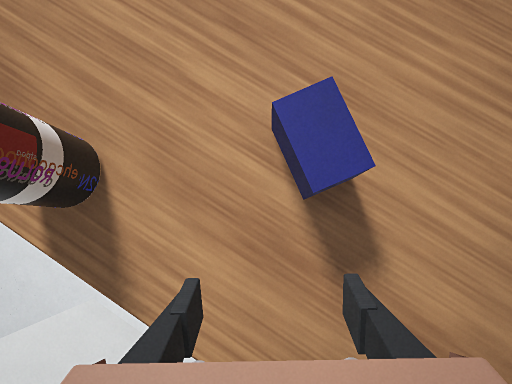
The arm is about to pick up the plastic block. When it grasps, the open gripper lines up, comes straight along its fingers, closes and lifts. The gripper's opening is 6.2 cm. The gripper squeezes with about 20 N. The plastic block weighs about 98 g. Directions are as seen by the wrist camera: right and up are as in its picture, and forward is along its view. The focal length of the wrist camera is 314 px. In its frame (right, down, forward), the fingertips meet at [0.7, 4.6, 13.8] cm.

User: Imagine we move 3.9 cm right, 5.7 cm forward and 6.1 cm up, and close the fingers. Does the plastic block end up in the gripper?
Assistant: Yes.
